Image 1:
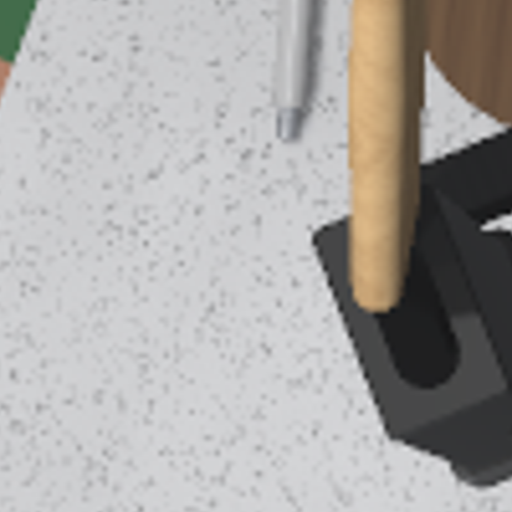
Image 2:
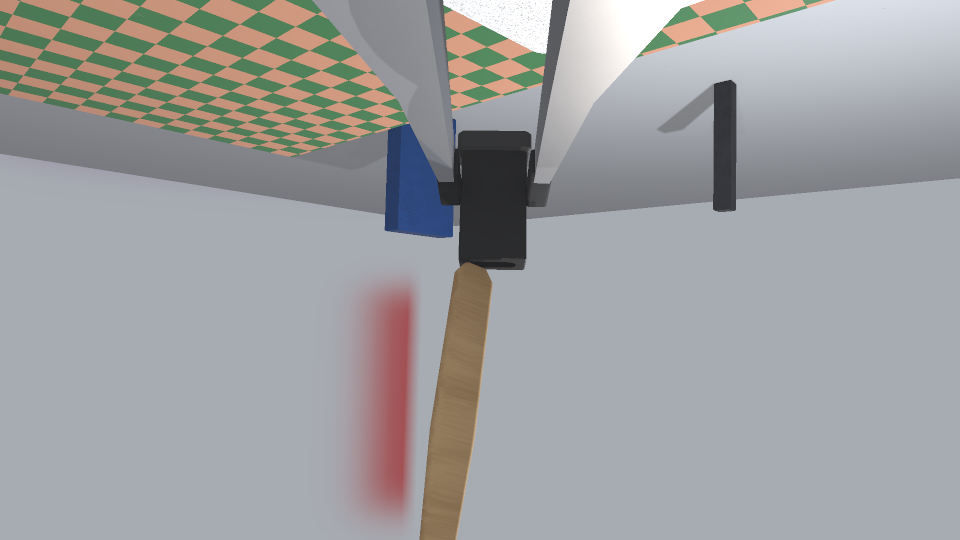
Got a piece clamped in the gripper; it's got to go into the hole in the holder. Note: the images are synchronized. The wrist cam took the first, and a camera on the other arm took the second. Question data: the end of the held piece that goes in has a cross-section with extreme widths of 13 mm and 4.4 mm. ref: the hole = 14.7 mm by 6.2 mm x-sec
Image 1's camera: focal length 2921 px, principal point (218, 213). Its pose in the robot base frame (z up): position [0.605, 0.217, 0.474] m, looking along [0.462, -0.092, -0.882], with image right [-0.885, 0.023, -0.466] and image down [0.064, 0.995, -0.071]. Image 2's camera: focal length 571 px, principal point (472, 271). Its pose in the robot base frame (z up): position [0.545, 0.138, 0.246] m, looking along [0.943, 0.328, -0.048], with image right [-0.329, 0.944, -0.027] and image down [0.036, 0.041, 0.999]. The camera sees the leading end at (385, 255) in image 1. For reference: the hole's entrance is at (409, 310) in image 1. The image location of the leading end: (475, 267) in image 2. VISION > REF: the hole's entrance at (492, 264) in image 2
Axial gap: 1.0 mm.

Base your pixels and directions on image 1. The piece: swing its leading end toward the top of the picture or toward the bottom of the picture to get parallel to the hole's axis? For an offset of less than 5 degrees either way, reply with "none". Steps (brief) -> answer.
Leading end at (385, 255)
50 mm back along its center line: (388, 38)
If it were straight, that would be at (236, 158)
The difference has a component of 116.4 px toward the top of the picture
At about 13.37 px/mm, that's 116.4 / 13.37 = 8.7 mm
Its rear end leans asin(8.7 / 50) = 10° that way, so its leading end points toward the bottom of the picture
=> Up
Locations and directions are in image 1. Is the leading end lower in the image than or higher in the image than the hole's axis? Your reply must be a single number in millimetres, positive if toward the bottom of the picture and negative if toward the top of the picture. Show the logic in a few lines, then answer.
Leading end at (385, 255), hole at (409, 310)
Gap along the axis ≈ 1.0 mm
Pushed straight in, it lands at (388, 257)
Its miss has a component of 54.2 px toward the top of the picture
Scale that way ≈ 11.05 px/mm
Offset = 54.2 / 11.05 = 4.9 mm
=> -4.9
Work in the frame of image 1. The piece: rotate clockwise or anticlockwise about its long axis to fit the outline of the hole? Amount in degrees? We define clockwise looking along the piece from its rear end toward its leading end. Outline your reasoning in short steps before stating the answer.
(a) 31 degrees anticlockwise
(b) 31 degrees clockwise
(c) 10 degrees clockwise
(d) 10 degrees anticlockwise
Across its leading end, its midline runs from (371, 253) to (400, 258)
Matched to the hole, that would run from (371, 260) to (399, 250)
So it's rolled about 31° clockwise
=> a
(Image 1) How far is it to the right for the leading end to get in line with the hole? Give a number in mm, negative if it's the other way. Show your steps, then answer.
Leading end at (385, 255), hole at (409, 310)
Gap along the axis ≈ 1.0 mm
Pushed straight in, it lands at (388, 257)
Its miss has a component of 20.4 px to the left
Scale that way ≈ 10.93 px/mm
Offset = 20.4 / 10.93 = 1.9 mm
=> +1.9
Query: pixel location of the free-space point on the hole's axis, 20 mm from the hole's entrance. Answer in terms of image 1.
(358, 280)
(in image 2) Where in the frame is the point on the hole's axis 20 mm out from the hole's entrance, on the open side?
(490, 328)
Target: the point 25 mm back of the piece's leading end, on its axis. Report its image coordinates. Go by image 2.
(465, 340)
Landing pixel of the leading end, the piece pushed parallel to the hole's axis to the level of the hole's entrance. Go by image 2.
(475, 264)
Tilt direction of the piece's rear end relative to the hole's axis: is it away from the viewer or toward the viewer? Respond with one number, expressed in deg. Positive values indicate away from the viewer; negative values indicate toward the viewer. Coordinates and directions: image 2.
-16
